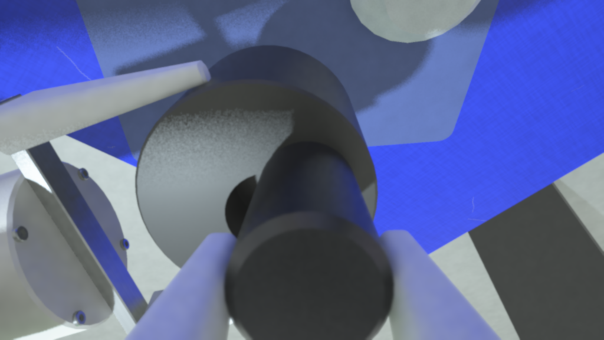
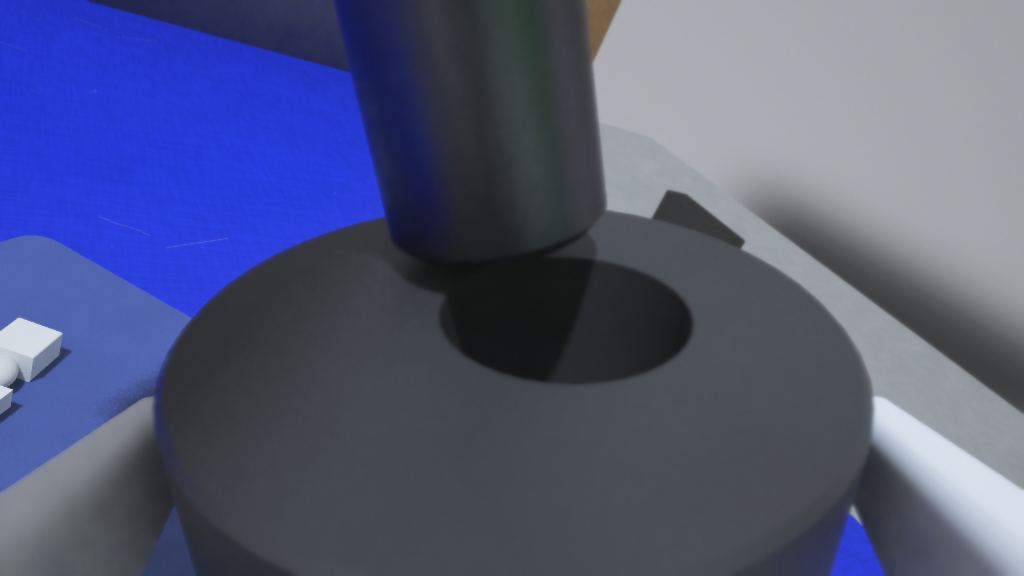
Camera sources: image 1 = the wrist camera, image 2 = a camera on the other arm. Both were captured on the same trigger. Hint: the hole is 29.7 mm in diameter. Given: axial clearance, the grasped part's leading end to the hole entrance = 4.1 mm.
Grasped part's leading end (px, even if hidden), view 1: (307, 186)
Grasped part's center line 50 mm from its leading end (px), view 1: (308, 264)
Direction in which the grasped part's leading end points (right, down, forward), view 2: [0.15, 0.89, 0.43]
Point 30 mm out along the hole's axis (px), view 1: (263, 273)
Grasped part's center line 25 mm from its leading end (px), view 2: (466, 33)
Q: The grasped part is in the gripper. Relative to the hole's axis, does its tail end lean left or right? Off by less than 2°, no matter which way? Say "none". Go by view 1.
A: none
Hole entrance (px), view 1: (271, 215)
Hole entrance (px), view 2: (565, 311)
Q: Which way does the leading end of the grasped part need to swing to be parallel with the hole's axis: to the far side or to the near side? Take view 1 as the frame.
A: Near side
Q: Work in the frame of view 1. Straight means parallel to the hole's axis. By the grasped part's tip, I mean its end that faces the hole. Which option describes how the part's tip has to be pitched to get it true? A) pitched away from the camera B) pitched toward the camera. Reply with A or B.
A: B
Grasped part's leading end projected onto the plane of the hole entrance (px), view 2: (500, 257)
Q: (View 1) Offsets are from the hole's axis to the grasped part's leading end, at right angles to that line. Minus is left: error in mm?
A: 10.6 mm
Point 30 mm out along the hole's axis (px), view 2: (575, 47)
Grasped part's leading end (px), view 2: (500, 229)
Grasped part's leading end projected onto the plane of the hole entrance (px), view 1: (307, 181)
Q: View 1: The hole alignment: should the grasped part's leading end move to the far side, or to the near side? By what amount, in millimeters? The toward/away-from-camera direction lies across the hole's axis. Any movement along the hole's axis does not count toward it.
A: Far side, 12.8 mm
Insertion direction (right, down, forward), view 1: [0.00, -0.41, 0.91]
